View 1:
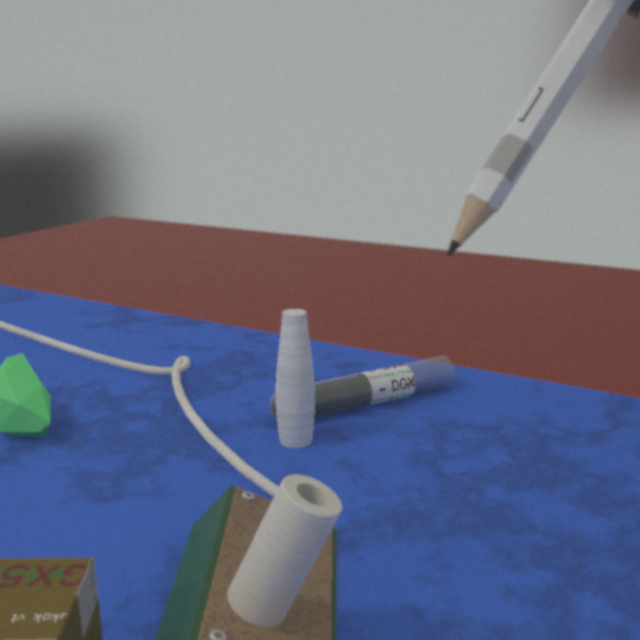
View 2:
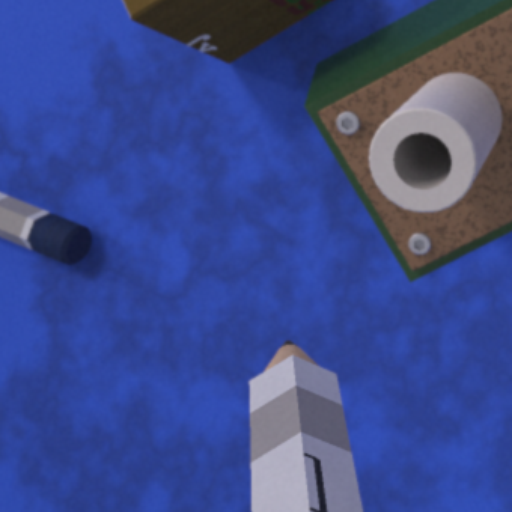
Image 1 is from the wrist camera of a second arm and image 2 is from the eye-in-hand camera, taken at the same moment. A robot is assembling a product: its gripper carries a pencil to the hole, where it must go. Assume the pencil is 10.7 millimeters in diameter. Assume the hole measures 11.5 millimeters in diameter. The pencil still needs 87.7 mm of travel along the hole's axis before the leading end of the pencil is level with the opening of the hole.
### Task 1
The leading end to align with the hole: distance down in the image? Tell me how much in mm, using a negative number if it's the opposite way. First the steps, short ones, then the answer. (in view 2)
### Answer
Leading end at (288, 344), hole at (422, 161)
Gap along the axis ≈ 87.7 mm
Pushed straight in, it lands at (415, 178)
Its miss has a component of 17.4 px down in the image
Scale that way ≈ 4.93 px/mm
Offset = 17.4 / 4.93 = 3.5 mm
So: -3.5

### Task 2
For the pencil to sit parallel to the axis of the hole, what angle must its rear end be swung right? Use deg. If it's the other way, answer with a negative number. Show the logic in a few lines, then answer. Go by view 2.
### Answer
Leading end at (288, 344)
30 mm back along its center line: (299, 451)
If it were straight, that would be at (203, 455)
The difference has a component of 91.5 px right
At about 9.85 px/mm, that's 91.5 / 9.85 = 9.3 mm
Its rear end leans asin(9.3 / 30) = 18° that way, so its leading end points left
So: -18

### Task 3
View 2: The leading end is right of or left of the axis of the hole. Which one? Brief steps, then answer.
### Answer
Leading end at (288, 344), hole at (422, 161)
Gap along the axis ≈ 87.7 mm
Pushed straight in, it lands at (415, 178)
Its miss has a component of 8.0 px left
Scale that way ≈ 5.06 px/mm
Offset = 8.0 / 5.06 = 1.6 mm
So: left
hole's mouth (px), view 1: (312, 494)
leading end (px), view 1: (448, 255)
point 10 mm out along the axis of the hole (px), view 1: (325, 469)
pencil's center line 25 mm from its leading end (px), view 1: (496, 180)
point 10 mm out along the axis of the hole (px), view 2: (413, 173)
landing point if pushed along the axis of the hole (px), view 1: (319, 502)
